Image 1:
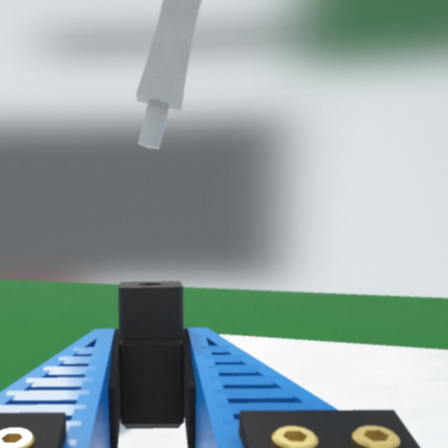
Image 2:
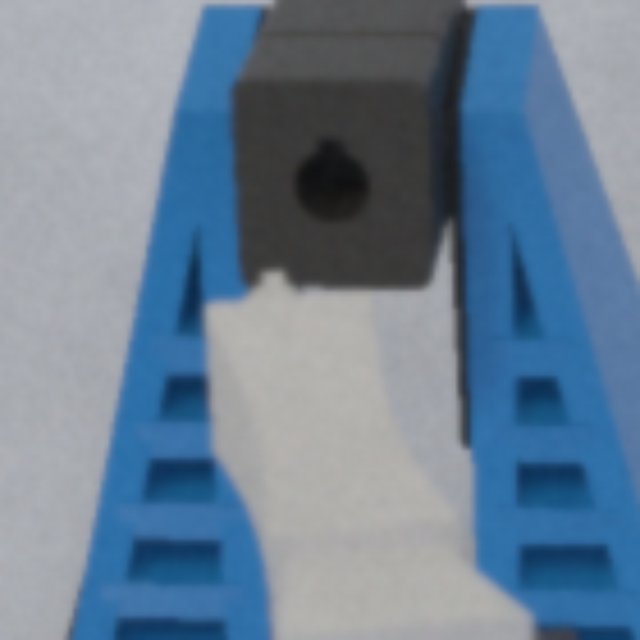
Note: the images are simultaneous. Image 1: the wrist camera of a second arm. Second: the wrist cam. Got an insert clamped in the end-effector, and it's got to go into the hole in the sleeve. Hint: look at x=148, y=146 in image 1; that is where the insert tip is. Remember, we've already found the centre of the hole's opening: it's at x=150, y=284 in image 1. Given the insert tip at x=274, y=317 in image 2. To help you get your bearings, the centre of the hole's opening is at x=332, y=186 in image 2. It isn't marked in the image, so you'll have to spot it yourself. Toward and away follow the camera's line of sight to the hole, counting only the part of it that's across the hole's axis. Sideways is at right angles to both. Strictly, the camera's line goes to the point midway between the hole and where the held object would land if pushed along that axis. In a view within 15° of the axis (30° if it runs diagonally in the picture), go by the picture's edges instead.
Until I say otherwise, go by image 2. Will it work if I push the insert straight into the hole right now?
No. Swing the insert's tail end 13° left and 5° away from the camera, pivoting on its tip. Shift the insert 1.1 mm away from the camera. Then push it straight in.
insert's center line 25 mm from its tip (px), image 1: x=180, y=7
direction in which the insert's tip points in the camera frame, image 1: [-0.23, 0.96, 0.14]
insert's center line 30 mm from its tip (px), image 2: x=345, y=541
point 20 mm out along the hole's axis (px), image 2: x=288, y=302
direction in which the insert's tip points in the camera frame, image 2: [-0.14, -0.45, 0.88]
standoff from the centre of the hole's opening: 25.4 mm
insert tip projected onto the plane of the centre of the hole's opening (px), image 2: x=331, y=167
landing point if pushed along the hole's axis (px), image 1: x=150, y=283
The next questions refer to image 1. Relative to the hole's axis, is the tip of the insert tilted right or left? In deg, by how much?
left, 14°
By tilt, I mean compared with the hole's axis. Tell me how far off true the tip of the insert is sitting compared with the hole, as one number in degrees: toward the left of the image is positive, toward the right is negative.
14°
